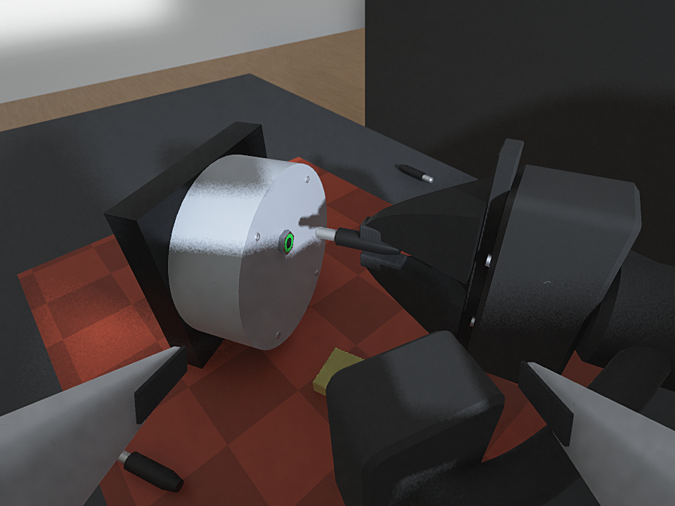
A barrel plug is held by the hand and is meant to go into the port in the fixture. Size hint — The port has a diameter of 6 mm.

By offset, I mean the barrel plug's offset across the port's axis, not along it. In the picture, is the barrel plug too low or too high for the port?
It's too high in the picture.
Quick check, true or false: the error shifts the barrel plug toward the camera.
True
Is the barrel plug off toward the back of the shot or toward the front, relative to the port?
Toward the front
